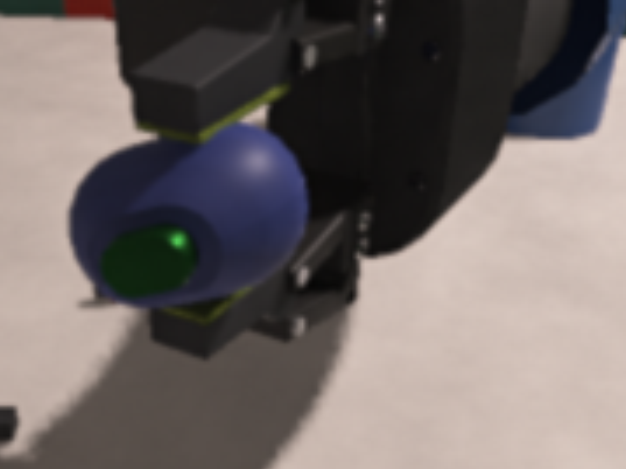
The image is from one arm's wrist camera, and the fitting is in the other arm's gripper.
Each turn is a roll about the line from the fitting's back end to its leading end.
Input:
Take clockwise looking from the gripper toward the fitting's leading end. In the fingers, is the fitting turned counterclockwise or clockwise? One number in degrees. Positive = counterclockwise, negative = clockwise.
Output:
-20
